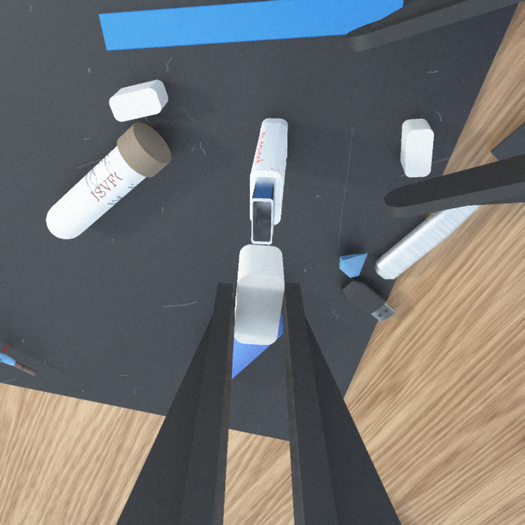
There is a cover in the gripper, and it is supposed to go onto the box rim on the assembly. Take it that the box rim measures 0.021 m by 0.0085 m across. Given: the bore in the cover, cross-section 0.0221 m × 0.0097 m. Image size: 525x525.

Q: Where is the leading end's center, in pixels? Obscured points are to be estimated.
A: [258, 279]

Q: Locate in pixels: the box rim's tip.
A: [261, 221]

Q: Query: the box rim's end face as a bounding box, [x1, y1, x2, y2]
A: [251, 198, 273, 244]

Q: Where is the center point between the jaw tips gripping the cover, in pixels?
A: [258, 295]

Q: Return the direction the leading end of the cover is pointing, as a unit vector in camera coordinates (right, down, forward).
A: [-0.01, -0.54, 0.84]

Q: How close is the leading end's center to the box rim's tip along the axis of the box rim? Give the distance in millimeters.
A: 49 mm

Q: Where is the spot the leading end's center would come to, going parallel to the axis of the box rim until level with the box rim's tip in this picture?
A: [268, 206]

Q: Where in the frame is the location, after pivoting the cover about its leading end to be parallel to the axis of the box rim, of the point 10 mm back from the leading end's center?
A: [255, 298]

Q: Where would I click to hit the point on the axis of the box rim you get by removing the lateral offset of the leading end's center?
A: [250, 297]

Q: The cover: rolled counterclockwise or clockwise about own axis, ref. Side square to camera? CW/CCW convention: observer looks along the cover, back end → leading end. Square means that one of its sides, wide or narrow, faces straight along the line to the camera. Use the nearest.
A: Clockwise

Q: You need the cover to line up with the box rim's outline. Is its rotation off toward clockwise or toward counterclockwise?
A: It's off toward clockwise.

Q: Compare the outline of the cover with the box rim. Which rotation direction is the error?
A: Clockwise

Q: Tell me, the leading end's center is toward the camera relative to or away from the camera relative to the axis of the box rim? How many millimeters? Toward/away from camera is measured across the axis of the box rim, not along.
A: 8 mm toward

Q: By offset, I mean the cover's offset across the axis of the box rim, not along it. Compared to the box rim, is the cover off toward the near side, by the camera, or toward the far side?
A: Toward the near side, 8 mm.

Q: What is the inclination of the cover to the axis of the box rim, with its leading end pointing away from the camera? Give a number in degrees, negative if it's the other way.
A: 1.1

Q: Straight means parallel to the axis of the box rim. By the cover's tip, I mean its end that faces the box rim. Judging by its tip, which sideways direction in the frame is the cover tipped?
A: Left

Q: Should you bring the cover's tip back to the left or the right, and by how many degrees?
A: The right, 5.0°

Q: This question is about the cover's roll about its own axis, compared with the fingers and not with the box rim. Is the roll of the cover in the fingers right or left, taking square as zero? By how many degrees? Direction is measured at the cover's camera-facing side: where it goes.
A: 5.3 degrees right
